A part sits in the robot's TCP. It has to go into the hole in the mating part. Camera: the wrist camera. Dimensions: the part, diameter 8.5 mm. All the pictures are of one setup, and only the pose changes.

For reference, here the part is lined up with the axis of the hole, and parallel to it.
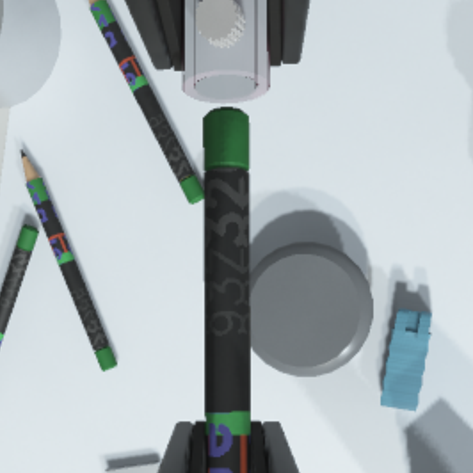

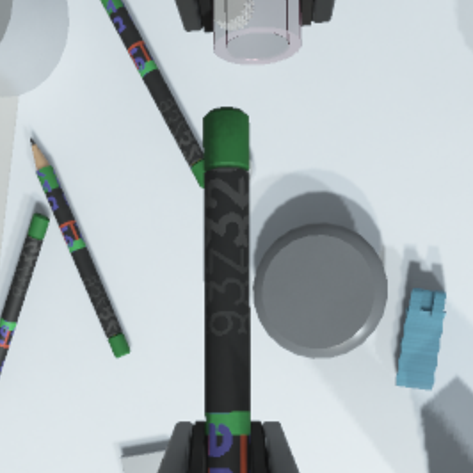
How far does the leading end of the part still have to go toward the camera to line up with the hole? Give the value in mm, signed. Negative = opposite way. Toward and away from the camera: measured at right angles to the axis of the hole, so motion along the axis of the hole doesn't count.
-0.4

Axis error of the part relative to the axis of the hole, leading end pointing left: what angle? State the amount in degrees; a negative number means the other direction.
-1

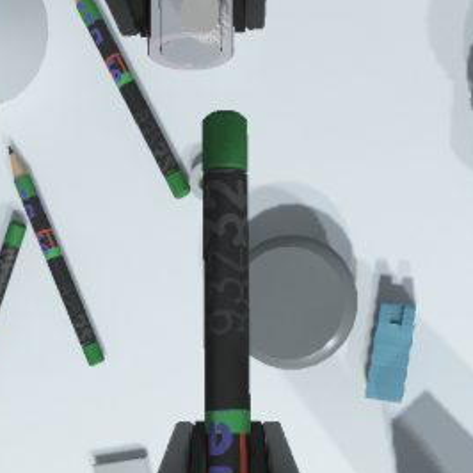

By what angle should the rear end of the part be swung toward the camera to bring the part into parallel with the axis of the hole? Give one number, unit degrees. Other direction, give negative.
-1

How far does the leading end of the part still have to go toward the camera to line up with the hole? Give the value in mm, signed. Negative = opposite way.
+0.4

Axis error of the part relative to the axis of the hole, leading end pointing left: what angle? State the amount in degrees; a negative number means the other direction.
0

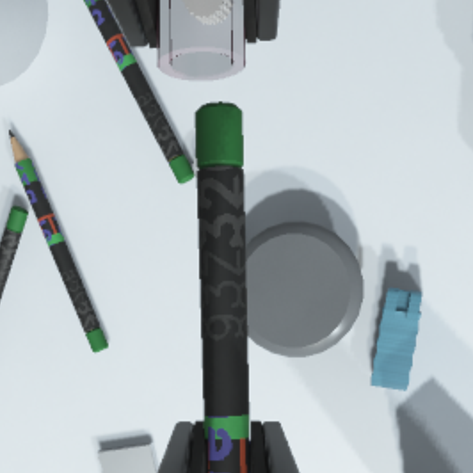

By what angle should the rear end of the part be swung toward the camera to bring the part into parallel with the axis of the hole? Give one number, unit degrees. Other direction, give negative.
+3

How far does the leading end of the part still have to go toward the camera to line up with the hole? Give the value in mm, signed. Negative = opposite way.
-4.2

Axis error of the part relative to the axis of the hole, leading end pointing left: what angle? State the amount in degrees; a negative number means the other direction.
+1

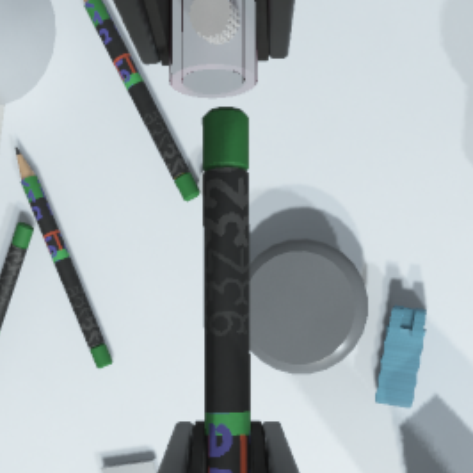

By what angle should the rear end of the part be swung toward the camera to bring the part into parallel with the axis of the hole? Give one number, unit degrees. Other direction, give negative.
0

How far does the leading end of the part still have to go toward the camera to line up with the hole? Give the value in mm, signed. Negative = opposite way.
+0.1

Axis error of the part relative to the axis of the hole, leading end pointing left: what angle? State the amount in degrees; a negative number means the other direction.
0

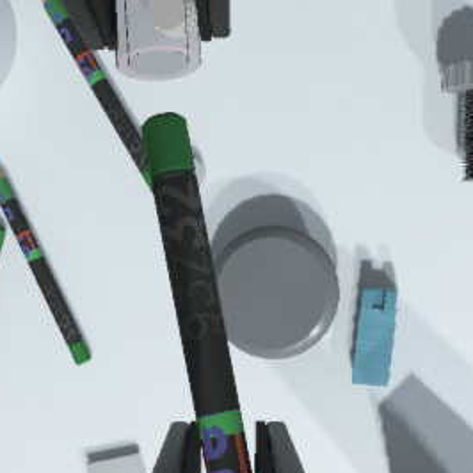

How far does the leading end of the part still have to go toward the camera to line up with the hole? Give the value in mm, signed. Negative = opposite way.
-4.0

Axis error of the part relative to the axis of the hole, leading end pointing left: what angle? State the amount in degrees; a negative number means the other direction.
+7
